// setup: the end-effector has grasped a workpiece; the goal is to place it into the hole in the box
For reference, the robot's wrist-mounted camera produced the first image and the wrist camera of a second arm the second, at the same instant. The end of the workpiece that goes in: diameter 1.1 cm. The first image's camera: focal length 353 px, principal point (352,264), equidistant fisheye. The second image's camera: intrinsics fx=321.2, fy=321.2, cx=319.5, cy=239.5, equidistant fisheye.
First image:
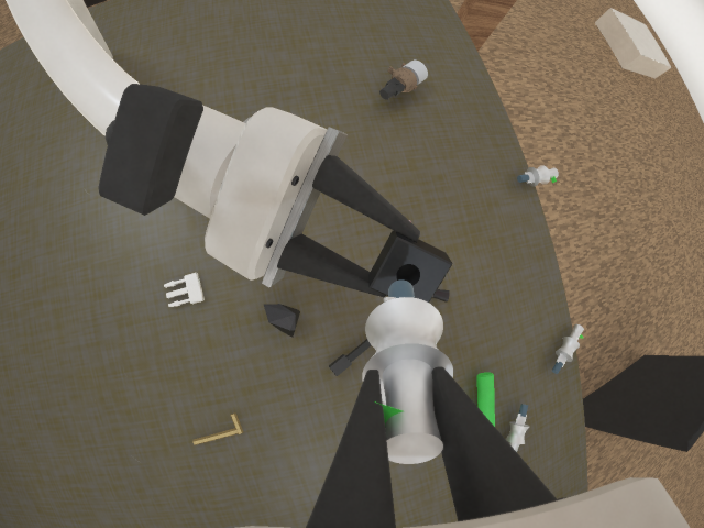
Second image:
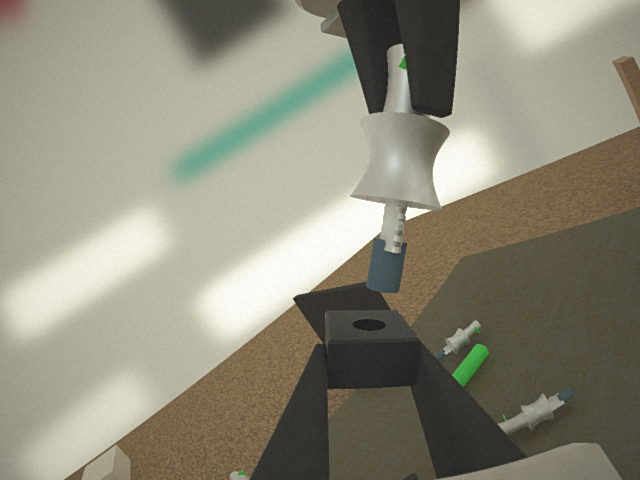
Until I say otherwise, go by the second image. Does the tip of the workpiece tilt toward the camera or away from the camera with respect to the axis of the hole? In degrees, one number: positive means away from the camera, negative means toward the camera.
-2

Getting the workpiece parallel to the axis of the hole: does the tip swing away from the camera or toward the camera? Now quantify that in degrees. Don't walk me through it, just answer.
away, 2°

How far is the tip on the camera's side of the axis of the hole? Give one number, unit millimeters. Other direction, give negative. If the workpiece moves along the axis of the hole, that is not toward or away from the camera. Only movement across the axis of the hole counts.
+3.2

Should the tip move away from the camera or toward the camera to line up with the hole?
away

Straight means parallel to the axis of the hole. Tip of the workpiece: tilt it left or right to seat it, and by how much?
Right by 7°

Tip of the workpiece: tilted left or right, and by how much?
Left by 7°

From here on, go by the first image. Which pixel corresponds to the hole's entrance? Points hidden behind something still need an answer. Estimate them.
(408,275)

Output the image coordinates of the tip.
(401,289)

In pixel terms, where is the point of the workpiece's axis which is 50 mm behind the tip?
(407,370)

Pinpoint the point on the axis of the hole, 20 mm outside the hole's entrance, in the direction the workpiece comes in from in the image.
(413,293)

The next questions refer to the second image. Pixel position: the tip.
(382,289)

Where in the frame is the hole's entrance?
(369,324)

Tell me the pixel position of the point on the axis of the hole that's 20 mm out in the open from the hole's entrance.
(371,268)

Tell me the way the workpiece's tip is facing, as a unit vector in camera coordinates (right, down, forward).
[-0.14, 0.99, 0.08]

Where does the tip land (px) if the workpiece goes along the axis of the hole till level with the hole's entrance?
(380,328)

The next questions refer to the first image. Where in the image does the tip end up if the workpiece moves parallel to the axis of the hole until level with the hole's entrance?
(398,277)

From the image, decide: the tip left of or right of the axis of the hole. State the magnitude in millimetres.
left, 5.0 mm

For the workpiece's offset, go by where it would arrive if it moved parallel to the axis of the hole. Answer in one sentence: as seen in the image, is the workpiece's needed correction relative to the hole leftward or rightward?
Its needed correction is rightward.
